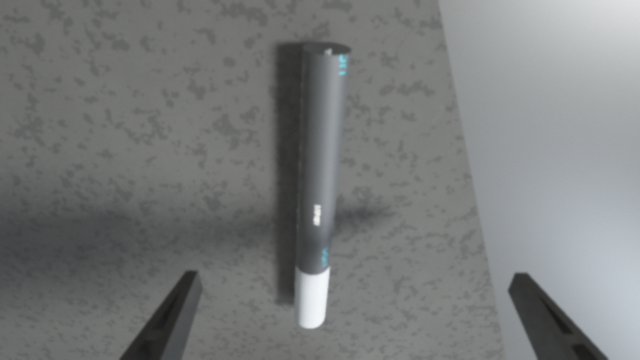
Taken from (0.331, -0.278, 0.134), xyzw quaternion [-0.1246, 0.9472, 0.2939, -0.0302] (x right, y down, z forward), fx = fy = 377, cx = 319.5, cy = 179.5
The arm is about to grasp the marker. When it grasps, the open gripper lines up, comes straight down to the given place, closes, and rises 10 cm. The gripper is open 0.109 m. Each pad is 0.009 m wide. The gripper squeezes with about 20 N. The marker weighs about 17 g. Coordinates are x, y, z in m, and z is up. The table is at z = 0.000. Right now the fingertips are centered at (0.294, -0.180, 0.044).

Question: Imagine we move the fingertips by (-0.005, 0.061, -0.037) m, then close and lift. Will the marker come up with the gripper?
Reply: Yes.

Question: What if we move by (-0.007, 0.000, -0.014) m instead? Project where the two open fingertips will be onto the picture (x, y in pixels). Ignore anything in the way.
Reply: (228, 253) and (512, 255)

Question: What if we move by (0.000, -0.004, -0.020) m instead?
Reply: (217, 232) and (497, 233)
